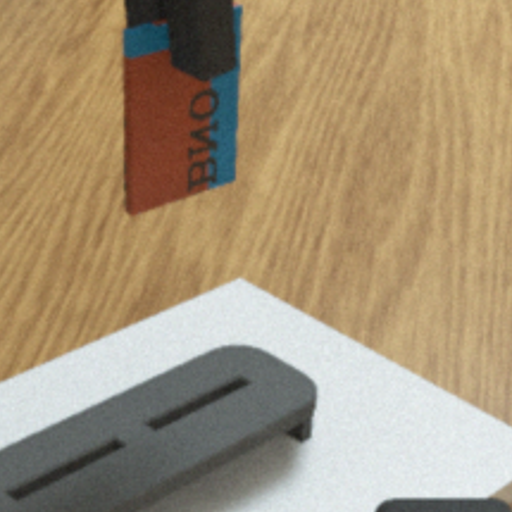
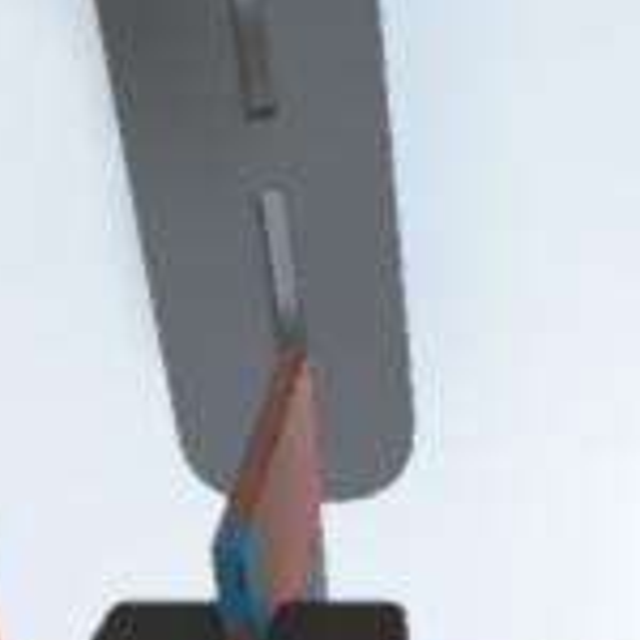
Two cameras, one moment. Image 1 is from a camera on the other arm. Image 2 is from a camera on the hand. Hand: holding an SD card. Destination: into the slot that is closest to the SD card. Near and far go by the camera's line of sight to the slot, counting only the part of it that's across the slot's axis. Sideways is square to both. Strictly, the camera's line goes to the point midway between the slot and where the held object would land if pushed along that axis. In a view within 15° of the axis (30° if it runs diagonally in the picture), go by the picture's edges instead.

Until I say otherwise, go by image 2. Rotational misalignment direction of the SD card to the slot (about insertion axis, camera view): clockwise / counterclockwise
clockwise
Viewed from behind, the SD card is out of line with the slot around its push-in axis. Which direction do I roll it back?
Counterclockwise
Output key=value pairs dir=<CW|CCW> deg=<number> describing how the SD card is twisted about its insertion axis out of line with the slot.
dir=CW deg=2
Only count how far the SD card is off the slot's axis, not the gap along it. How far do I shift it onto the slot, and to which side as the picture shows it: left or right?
7.0 mm to the left
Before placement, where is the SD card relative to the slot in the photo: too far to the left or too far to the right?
It's too far to the right.
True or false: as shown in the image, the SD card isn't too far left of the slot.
True
